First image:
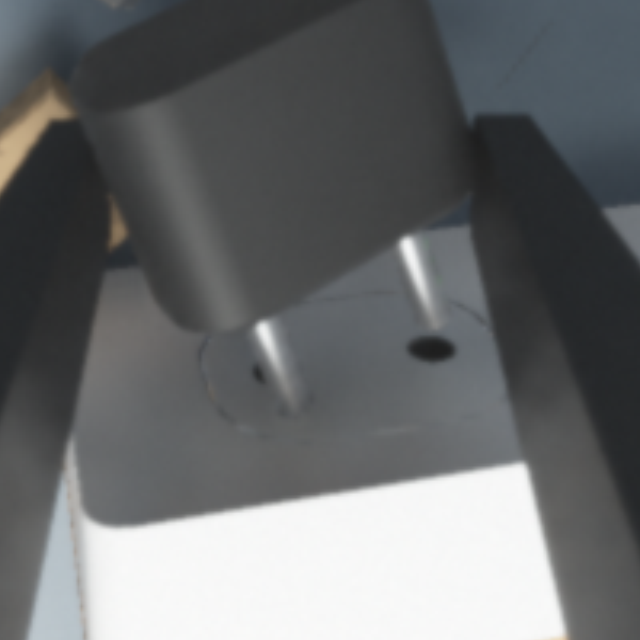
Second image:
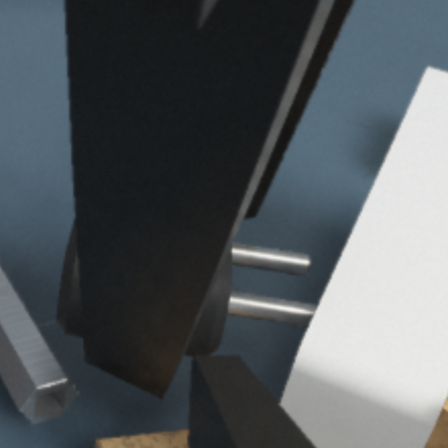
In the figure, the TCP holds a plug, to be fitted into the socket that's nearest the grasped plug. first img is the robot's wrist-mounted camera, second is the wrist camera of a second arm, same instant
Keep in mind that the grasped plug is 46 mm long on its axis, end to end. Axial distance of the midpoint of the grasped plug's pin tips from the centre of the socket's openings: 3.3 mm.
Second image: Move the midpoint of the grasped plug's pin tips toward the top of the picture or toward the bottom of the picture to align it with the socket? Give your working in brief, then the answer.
Tip at (312,290), socket at (321,319)
Gap along the axis ≈ 3.3 mm
Pushed straight in, it lands at (329,297)
Its miss has a component of 23.3 px toward the top of the picture
Scale that way ≈ 5.3 px/mm
Offset = 23.3 / 5.3 = 4.4 mm
Answer: Down
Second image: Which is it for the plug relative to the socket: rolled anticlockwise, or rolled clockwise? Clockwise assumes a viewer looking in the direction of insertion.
Anticlockwise
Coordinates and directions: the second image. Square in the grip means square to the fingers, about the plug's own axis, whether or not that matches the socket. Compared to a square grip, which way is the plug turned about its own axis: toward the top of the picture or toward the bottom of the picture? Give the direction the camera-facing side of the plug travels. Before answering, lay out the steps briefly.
Across its tip, its midline runs from (309,299) to (314,281)
Square in the fingers, that would run from (309,296) to (314,284)
So it's rolled about 27° toward the top of the picture
Answer: Up
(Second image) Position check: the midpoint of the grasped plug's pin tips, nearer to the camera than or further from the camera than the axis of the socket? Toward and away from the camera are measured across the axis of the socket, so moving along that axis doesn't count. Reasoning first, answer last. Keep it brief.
The second image: tip at (312,290), socket at (321,319)
The first image: tip at (367,363), socket at (355,359)
Let g be the gap along the axis, d the offset away from the second image's camera, and s the offset downward in the second image
s ≈ -4.4 mm
In the second image it looks 3.5 mm out along the axis: 1.0 g - 0.04 d = 3.5
In the first image it looks 1.4 mm across the axis (right is positive): 0.53 d - 0.85 s = 1.4
Solving: g = 3.3 mm, d = -4.4 mm
Answer: Nearer
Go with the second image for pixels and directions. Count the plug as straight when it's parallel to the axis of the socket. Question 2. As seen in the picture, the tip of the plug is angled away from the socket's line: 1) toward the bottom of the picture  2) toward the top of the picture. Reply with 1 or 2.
2
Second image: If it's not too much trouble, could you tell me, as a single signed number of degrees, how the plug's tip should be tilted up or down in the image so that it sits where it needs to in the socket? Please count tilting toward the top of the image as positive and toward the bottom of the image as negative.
-12°
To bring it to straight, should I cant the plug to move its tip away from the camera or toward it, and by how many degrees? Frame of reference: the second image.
Tip toward the camera, 13°
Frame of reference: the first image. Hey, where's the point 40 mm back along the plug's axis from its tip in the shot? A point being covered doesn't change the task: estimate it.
(255,51)
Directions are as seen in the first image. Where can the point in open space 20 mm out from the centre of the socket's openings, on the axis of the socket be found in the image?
(354,204)
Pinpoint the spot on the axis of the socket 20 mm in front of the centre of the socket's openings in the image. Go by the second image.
(222,280)
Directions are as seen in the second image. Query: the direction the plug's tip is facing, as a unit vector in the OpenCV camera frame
[0.98, 0.15, -0.14]
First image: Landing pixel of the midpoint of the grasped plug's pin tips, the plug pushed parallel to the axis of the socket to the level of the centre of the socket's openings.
(367,390)
